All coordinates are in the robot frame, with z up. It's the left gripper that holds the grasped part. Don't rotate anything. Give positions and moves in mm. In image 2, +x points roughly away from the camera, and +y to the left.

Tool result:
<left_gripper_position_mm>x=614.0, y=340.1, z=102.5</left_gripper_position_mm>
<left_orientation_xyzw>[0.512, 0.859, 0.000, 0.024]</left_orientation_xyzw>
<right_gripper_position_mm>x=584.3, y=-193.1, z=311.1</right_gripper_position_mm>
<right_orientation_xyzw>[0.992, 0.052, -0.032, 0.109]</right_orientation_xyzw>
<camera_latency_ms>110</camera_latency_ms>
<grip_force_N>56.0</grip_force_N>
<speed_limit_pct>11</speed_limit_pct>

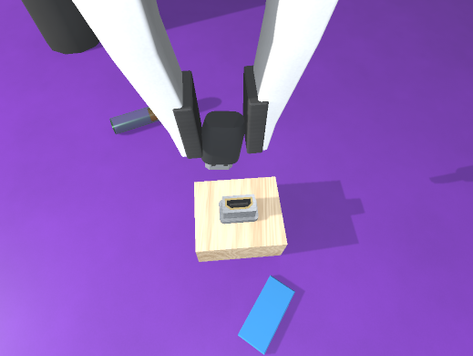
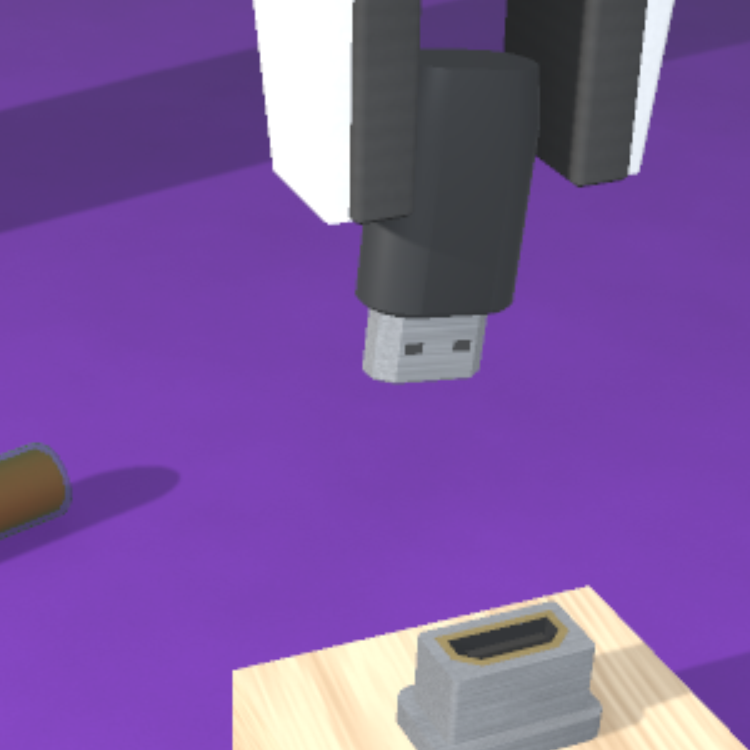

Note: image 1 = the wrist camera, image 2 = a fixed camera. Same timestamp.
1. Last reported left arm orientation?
[0.512, 0.859, 0.000, 0.024]
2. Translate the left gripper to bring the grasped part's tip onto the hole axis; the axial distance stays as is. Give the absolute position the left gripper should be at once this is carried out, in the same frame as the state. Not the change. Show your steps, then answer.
Now at x=614.0, y=340.1, z=102.5
Move by x=-0.1, y=-12.9, z=0.0
x: 614.0 - 0.1 = 613.9
y: 340.1 - 12.9 = 327.2
z: 102.5 + 0.0 = 102.5
Answer: x=613.9, y=327.2, z=102.5
